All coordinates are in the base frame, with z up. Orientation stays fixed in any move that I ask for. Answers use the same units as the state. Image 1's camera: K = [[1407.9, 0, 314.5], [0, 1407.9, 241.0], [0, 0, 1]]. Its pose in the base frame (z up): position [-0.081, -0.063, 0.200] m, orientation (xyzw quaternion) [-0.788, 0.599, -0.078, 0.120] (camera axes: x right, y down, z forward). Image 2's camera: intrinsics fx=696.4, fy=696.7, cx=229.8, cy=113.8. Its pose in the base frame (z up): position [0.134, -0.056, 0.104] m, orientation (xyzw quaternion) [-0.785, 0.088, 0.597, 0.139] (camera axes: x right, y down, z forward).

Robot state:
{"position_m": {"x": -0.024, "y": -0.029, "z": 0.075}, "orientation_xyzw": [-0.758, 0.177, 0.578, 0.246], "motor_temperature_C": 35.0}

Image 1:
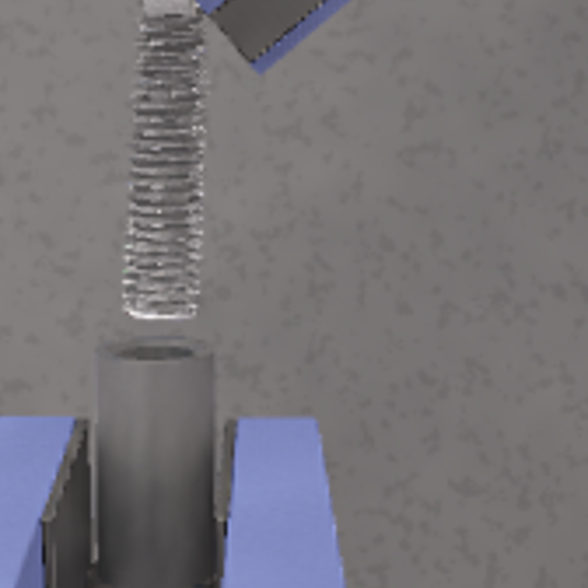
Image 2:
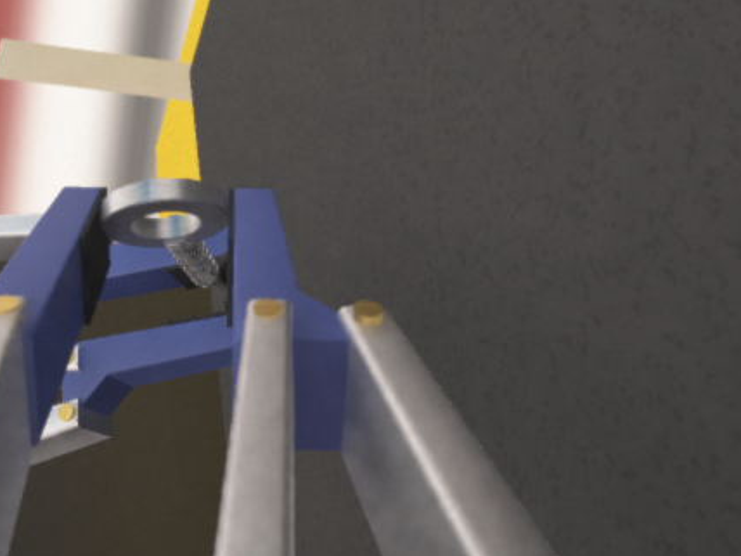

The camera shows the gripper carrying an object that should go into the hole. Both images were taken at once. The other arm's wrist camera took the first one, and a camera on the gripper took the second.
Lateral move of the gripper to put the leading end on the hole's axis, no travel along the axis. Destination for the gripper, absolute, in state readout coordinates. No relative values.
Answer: {"x": -0.021, "y": -0.027, "z": 0.068}
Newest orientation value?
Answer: [-0.758, 0.177, 0.578, 0.246]
